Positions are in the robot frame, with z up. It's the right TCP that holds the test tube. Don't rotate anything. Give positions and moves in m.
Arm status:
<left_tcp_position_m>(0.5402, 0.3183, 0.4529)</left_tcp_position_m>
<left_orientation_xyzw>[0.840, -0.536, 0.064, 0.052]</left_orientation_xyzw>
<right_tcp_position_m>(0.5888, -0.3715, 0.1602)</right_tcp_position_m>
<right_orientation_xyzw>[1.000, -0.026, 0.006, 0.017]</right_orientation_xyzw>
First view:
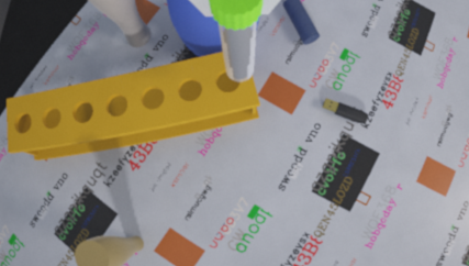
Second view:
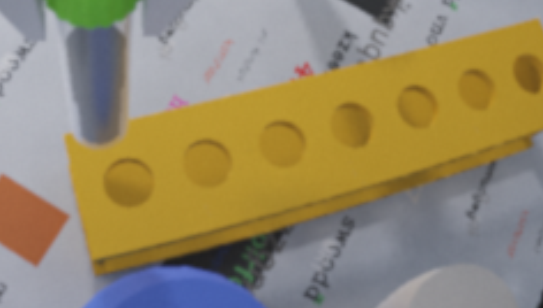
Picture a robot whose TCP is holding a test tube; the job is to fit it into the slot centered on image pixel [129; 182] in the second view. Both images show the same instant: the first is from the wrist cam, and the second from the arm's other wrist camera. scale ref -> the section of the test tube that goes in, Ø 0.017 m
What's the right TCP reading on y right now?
-0.3715 m

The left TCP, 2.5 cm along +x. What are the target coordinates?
(0.5652, 0.3183, 0.4529)
